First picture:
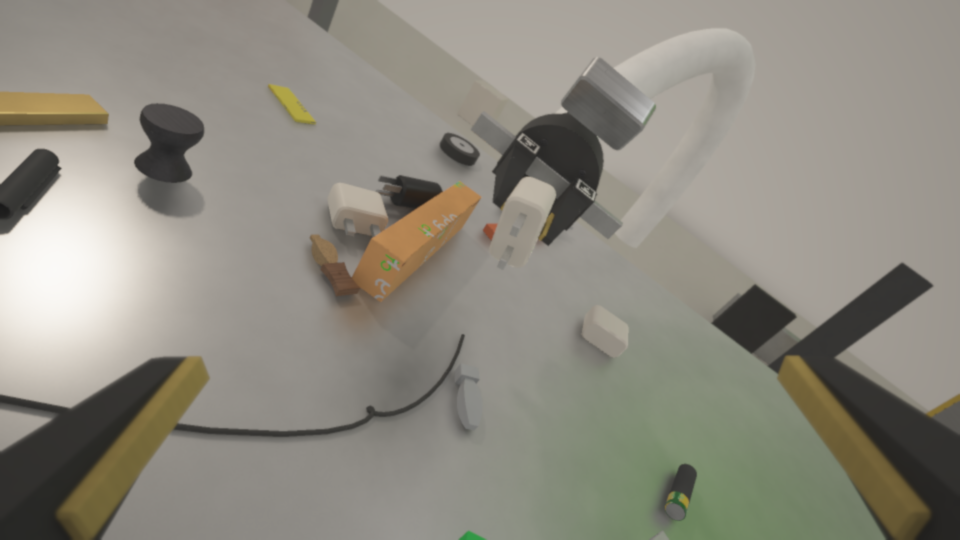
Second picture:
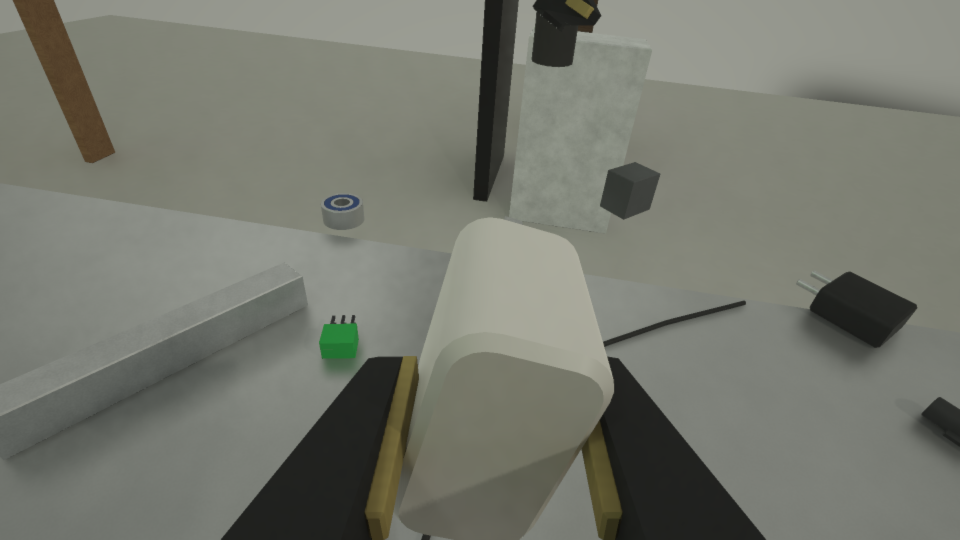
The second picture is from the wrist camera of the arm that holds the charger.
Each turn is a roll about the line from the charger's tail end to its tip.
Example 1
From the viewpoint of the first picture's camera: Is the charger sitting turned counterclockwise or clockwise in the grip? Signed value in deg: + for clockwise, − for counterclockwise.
-17

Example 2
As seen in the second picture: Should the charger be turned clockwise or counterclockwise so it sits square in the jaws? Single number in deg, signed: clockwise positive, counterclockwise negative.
-17

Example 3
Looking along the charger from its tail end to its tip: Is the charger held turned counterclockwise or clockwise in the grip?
clockwise

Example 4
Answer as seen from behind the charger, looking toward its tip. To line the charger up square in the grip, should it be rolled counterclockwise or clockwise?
counterclockwise
